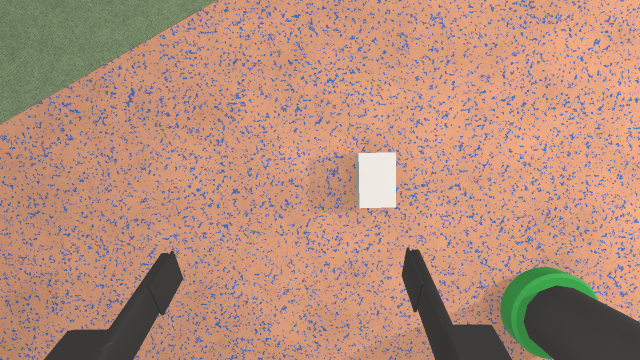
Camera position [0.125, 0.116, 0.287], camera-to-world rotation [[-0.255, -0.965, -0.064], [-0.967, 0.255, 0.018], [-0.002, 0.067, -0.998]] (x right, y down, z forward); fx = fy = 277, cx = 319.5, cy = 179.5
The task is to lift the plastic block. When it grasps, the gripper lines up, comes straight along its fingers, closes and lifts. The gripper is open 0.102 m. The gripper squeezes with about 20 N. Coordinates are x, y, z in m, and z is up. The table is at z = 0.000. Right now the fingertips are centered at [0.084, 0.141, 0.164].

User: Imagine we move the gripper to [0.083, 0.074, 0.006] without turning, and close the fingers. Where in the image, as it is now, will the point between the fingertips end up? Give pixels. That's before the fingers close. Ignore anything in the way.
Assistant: [371, 191]

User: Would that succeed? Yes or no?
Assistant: Yes

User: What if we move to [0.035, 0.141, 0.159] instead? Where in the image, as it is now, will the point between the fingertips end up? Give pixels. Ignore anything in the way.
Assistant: [318, 355]

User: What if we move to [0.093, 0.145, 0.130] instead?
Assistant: [286, 228]

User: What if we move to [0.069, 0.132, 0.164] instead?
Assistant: [318, 288]

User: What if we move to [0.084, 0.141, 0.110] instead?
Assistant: [300, 232]

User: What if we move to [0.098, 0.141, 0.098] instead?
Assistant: [295, 208]

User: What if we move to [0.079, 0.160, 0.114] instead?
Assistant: [272, 249]

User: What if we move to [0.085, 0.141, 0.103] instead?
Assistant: [300, 228]
